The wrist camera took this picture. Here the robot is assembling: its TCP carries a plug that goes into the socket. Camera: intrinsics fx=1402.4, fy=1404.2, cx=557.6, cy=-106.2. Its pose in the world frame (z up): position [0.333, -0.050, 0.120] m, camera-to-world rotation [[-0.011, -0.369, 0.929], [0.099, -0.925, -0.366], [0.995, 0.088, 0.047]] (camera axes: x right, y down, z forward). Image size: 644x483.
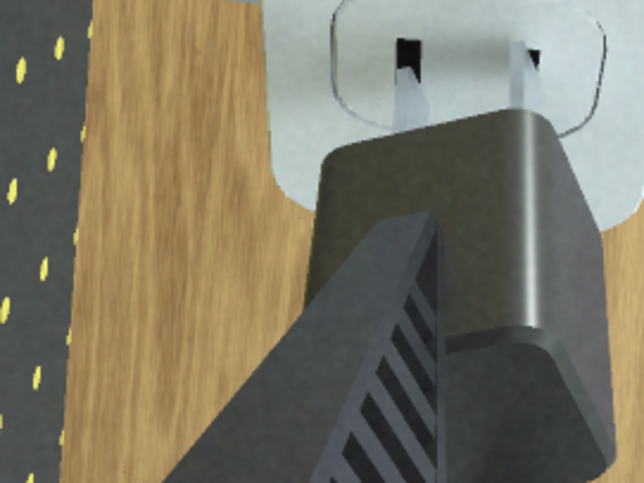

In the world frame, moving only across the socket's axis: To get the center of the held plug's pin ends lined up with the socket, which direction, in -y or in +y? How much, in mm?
0 mm
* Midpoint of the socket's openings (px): (466, 67)
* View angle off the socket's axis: 48.5°
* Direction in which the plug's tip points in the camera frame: [-0.03, -0.63, 0.78]
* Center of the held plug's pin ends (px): (469, 72)
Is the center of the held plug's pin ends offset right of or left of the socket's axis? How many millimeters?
0 mm
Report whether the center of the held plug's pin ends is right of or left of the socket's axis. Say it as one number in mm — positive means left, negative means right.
0
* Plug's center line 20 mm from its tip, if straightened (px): (454, 227)
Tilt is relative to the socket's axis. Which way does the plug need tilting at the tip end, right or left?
Right
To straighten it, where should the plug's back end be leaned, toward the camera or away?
It should be leaned away from the camera.
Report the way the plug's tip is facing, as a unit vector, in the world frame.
[0.96, 0.29, -0.05]
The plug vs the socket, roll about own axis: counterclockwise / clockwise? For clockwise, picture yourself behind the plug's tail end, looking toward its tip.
Counterclockwise
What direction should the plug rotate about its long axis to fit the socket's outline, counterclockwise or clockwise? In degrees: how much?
21.9° clockwise
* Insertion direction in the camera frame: [0.02, -0.66, 0.75]
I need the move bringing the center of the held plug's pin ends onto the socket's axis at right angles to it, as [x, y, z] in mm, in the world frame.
[0.0, 0.0, -0.3]
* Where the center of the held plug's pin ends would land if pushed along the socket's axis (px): (469, 67)
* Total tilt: 4.0°
